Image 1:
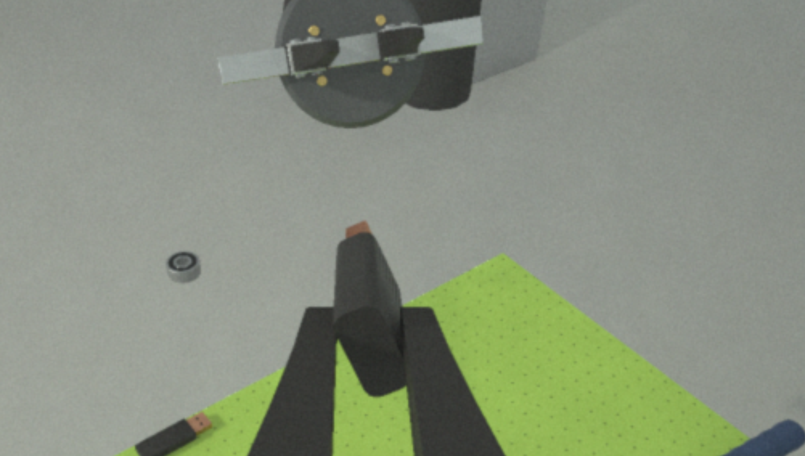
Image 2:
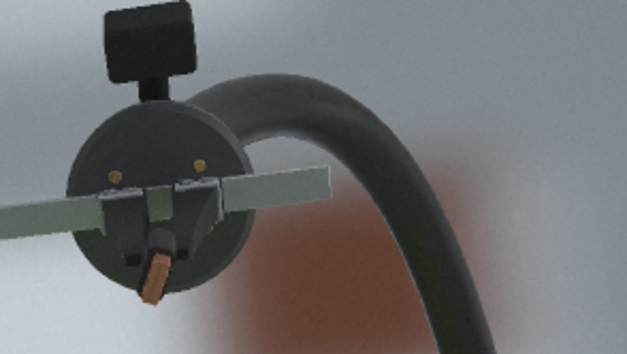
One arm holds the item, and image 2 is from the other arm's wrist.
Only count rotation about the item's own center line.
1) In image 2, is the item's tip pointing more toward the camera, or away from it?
toward
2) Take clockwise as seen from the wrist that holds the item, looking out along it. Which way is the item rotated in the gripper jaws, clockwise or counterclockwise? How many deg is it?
24.4° counterclockwise
